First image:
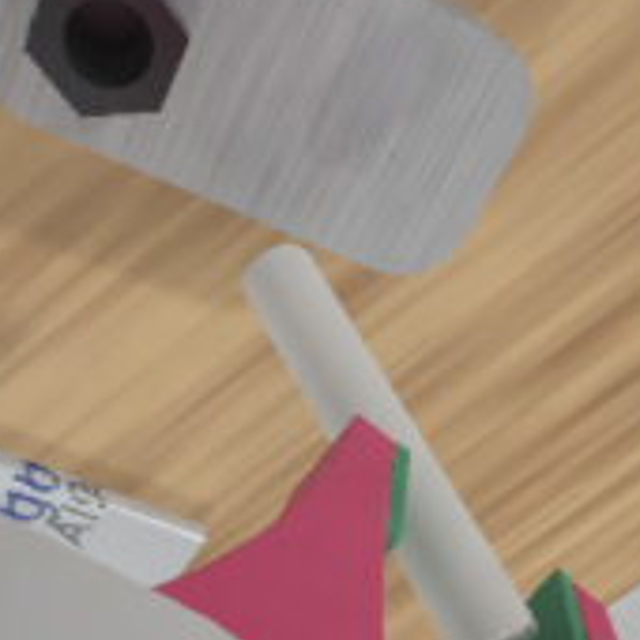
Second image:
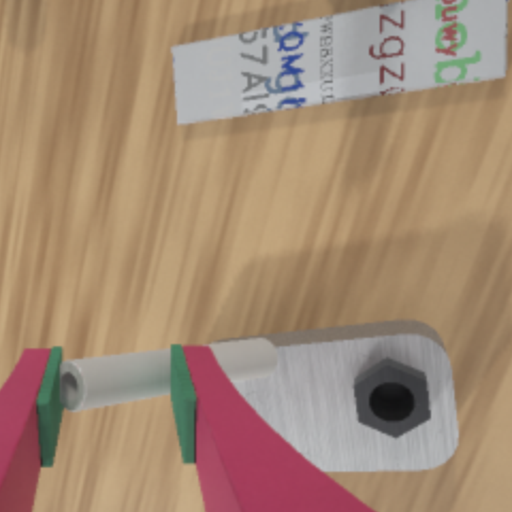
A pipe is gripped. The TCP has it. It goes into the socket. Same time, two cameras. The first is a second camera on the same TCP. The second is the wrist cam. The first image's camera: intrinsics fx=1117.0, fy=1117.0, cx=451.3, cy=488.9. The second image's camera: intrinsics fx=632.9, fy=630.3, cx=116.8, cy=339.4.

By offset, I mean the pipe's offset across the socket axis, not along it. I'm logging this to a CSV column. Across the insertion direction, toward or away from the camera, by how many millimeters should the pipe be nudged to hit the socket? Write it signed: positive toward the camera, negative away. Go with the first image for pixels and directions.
32

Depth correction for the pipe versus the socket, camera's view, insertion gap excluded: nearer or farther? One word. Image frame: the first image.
nearer

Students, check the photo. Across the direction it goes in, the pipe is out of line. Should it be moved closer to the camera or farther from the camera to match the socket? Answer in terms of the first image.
Closer

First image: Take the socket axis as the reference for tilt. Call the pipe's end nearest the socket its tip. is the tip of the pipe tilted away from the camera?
no

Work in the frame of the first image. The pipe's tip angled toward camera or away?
toward

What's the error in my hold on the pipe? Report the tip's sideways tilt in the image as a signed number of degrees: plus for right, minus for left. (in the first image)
-15°

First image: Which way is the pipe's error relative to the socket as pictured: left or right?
Right

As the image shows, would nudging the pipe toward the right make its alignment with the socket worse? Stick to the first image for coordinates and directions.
Yes
